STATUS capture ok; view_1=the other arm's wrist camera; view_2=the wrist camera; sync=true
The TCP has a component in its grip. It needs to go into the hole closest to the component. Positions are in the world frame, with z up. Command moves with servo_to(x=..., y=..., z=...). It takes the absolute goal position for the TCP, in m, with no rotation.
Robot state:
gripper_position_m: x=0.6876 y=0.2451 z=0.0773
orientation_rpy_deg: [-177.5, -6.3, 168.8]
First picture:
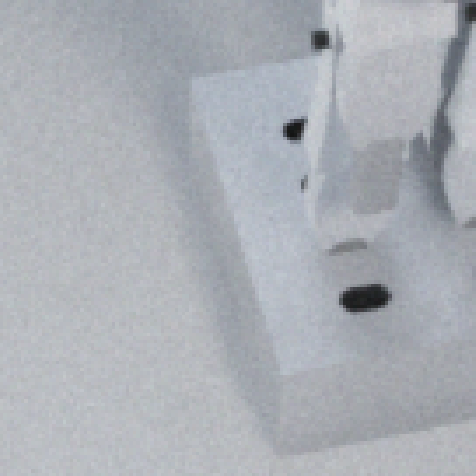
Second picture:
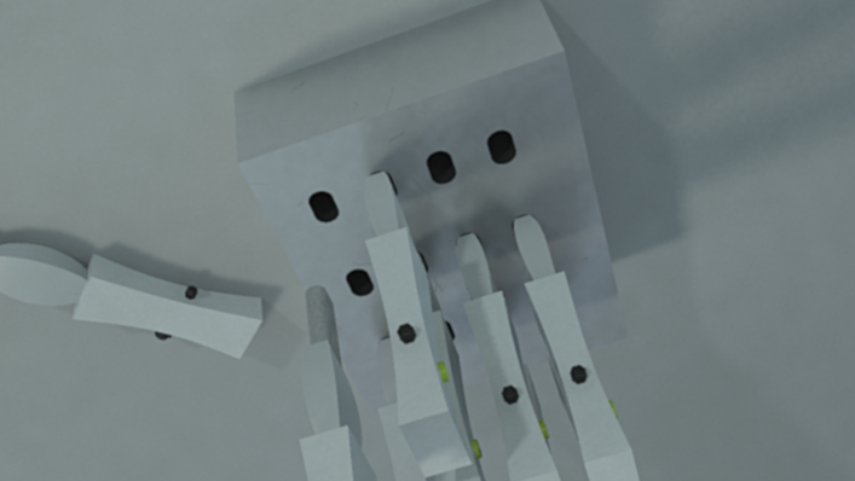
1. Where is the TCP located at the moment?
x=0.6876 y=0.2451 z=0.0773

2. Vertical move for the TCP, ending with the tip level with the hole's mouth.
servo_to(x=0.6876, y=0.2451, z=0.0567)
